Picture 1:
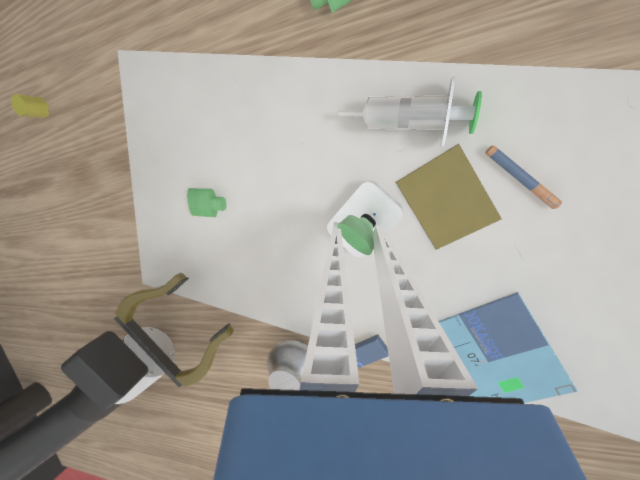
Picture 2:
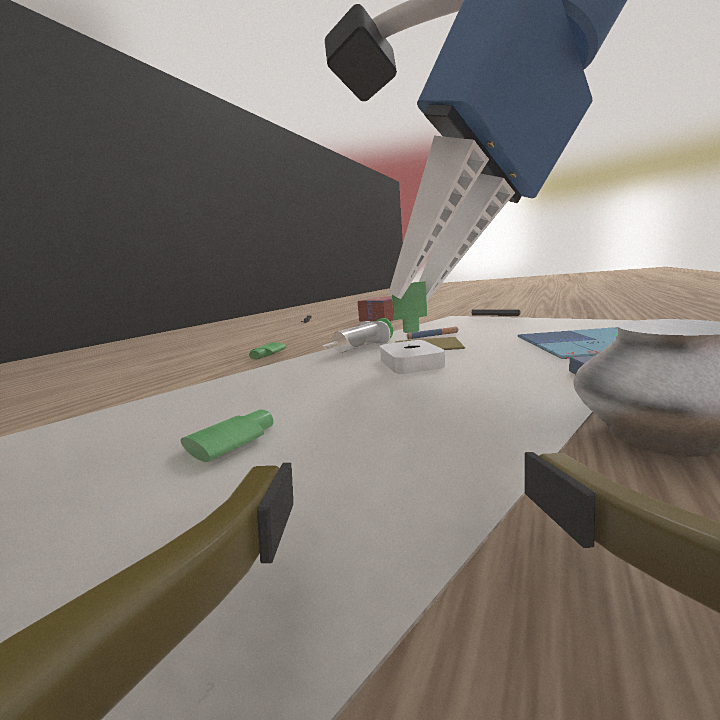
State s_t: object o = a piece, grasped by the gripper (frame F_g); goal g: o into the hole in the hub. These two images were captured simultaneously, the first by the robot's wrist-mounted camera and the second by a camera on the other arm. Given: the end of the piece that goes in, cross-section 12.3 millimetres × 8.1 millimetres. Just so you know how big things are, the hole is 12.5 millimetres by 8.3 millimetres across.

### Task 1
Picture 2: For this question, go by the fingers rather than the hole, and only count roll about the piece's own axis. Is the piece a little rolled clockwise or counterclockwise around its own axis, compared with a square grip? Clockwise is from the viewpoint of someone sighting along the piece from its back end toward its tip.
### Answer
clockwise
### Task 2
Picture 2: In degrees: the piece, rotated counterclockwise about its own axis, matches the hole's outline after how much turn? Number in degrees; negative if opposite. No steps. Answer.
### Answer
0
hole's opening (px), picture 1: (367, 221)
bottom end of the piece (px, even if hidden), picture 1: (365, 225)
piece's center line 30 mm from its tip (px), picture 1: (356, 237)
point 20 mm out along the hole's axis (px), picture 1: (362, 228)
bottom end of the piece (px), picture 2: (411, 331)
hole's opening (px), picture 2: (412, 346)
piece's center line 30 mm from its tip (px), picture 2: (408, 290)
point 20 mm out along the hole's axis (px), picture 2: (410, 320)
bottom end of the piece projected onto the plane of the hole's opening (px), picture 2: (412, 346)
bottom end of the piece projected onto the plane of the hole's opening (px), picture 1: (367, 221)
